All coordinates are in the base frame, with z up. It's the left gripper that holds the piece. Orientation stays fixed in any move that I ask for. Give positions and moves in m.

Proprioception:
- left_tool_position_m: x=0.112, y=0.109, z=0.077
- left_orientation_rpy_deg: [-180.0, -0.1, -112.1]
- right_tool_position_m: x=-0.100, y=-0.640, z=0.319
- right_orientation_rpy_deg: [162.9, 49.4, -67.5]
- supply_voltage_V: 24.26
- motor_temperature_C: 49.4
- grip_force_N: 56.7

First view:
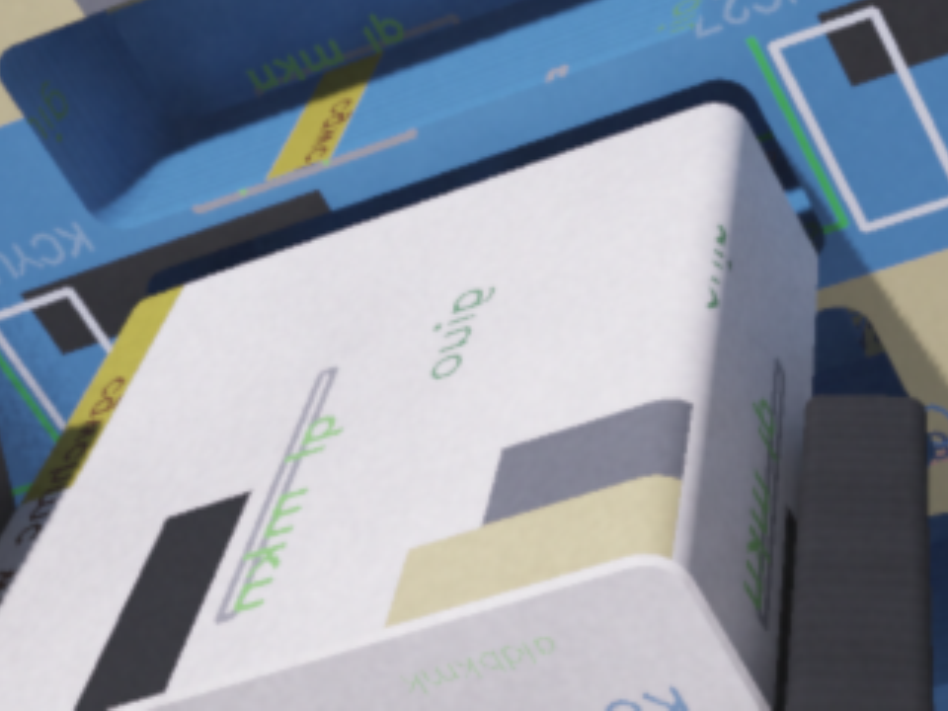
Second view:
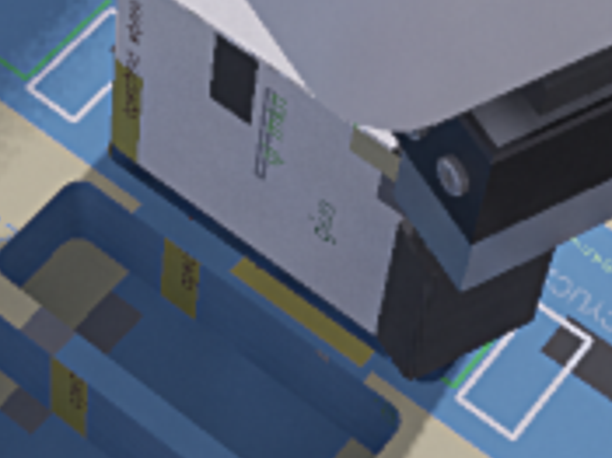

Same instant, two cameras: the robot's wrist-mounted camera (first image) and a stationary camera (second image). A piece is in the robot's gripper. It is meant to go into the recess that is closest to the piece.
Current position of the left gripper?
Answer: x=0.112, y=0.109, z=0.077
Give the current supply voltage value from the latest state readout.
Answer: 24.26 V
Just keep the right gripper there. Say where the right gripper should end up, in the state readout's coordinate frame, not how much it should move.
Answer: x=-0.100, y=-0.640, z=0.319
